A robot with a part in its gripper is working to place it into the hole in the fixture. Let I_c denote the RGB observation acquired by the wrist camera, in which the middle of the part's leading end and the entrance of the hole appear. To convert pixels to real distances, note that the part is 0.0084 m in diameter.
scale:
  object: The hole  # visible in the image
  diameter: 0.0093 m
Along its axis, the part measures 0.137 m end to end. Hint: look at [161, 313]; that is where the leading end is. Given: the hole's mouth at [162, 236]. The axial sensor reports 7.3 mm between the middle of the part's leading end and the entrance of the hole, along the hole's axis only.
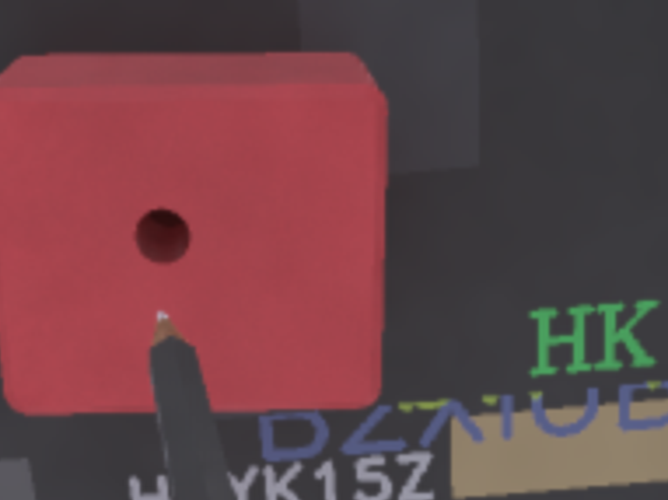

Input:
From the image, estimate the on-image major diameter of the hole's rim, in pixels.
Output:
57 px
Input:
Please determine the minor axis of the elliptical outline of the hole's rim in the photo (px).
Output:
54 px
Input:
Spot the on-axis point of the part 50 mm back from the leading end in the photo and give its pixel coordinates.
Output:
[191, 445]
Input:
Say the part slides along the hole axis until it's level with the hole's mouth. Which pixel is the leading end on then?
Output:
[163, 301]
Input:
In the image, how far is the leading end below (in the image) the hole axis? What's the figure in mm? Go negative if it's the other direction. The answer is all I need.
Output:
11.0
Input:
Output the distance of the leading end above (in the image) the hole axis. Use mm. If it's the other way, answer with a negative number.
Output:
-11.0
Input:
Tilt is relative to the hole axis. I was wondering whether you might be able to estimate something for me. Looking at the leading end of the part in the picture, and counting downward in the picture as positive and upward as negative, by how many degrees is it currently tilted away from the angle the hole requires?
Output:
-5°
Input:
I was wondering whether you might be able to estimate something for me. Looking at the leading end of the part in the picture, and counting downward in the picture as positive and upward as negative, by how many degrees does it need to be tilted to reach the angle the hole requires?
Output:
+5°
